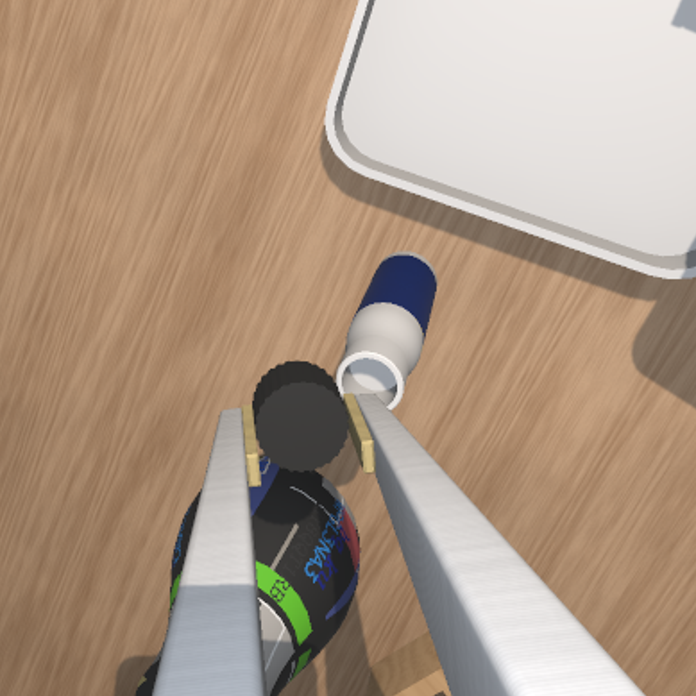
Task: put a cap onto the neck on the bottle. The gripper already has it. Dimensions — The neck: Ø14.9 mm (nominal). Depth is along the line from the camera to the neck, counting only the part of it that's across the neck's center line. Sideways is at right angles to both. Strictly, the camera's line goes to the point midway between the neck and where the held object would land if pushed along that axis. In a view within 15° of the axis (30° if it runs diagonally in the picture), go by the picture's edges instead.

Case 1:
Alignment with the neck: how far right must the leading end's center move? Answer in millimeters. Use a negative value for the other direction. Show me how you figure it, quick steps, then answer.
Leading end at [296, 402], neck at [369, 384]
Gap along the axis ≈ 4.4 mm
Pushed straight on, it lands at [301, 393]
Its miss has a component of 58.6 px left
Scale that way ≈ 4.62 px/mm
Offset = 58.6 / 4.62 = 12.7 mm
Final answer: 12.7
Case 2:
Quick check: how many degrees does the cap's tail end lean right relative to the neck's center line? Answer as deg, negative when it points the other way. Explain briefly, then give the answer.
Leading end at [296, 402]
10 mm back along its center line: [301, 423]
If it were straight, that would be at [284, 425]
The difference has a component of 14.3 px right
At about 4.9 px/mm, that's 14.3 / 4.9 = 2.9 mm
Its tail end leans asin(2.9 / 10) = 17° that way, so its leading end points left
Final answer: 17
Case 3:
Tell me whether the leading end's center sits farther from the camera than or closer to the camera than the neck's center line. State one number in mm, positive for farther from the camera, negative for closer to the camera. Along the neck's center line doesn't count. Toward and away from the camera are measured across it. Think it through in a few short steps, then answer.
Leading end at [296, 402], neck at [369, 384]
Gap along the axis ≈ 4.4 mm
Pushed straight on, it lands at [301, 393]
Its miss has a component of 38.5 px farther from the camera
Scale that way ≈ 4.05 px/mm
Offset = 38.5 / 4.05 = 9.5 mm
Final answer: 9.5
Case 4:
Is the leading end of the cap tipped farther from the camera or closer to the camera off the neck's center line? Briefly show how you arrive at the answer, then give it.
Leading end at [296, 402]
10 mm back along its center line: [301, 423]
If it were straight, that would be at [284, 425]
The difference has a component of 7.7 px closer to the camera
At about 4.24 px/mm, that's 7.7 / 4.24 = 1.8 mm
Its tail end leans asin(1.8 / 10) = 10° that way, so its leading end points farther from the camera
Final answer: Farther
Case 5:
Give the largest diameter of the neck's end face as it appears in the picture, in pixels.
70
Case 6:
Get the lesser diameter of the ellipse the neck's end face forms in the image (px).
61
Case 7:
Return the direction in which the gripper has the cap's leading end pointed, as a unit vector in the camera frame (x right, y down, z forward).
[-0.04, -0.12, 0.99]
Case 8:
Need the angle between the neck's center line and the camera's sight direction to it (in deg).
27
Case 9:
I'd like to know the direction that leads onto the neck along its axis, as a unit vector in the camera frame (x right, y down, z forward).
[0.30, -0.18, 0.94]
